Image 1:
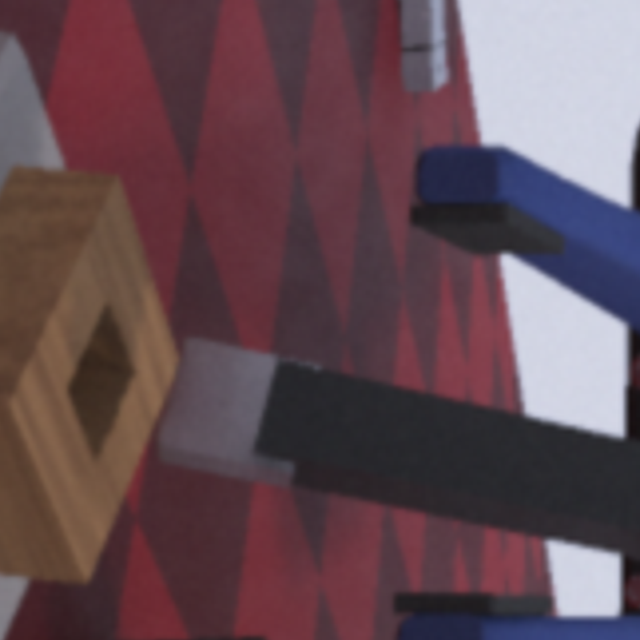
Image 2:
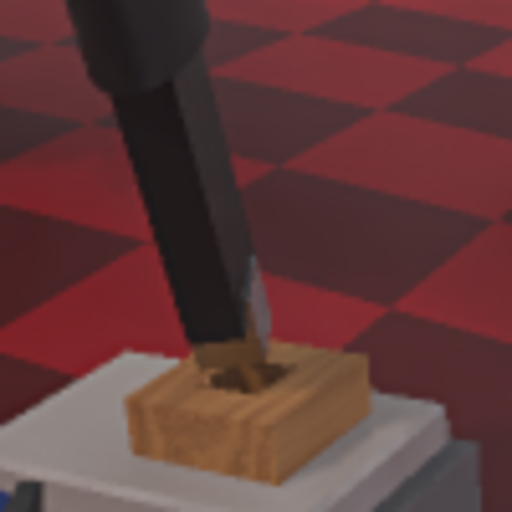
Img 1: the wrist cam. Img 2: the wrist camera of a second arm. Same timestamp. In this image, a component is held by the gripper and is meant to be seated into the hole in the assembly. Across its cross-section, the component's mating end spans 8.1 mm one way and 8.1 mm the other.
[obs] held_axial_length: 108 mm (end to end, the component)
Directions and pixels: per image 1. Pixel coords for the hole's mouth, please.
(102, 380)
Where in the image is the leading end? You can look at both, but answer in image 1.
(170, 399)
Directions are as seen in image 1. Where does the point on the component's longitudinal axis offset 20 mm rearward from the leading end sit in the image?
(442, 459)
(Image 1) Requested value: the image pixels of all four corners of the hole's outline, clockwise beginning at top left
(108, 298), (135, 372), (96, 462), (67, 389)
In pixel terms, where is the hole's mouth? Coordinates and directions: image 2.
(246, 376)
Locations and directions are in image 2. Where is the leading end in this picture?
(236, 345)
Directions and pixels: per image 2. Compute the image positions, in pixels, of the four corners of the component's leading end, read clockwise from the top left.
(208, 328), (271, 321), (265, 364), (200, 370)
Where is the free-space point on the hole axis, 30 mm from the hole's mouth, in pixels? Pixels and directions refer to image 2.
(219, 133)
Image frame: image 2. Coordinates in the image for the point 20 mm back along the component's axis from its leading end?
(196, 207)
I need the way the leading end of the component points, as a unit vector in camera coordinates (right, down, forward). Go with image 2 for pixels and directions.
[0.20, 0.67, 0.72]
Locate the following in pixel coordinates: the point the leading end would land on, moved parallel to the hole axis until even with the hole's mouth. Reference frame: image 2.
(240, 381)
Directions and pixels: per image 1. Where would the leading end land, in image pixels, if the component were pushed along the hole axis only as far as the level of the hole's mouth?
(108, 392)
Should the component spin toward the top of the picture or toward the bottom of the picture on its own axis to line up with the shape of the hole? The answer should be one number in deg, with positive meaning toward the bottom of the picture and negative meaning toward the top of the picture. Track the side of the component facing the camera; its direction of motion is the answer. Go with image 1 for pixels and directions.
-26
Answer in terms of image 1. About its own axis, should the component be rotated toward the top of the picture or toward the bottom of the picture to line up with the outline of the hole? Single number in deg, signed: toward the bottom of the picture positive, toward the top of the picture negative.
-26
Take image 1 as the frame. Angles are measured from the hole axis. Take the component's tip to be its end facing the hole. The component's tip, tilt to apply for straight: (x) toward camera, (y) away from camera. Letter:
y
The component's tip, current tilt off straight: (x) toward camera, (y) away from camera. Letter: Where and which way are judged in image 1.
x
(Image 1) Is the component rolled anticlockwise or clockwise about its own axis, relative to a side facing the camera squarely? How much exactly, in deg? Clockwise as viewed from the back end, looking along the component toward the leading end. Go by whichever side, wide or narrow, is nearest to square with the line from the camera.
10° clockwise
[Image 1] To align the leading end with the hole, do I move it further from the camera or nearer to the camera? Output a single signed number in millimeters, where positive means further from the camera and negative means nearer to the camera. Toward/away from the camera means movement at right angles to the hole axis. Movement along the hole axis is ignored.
-1.4
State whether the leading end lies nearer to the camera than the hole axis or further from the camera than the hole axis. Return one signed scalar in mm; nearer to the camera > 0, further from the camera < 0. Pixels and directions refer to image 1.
-1.4
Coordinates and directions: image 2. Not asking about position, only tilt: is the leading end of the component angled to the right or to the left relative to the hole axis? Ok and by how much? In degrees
7° right
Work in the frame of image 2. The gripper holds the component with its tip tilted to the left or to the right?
The tip is tilted to the right.
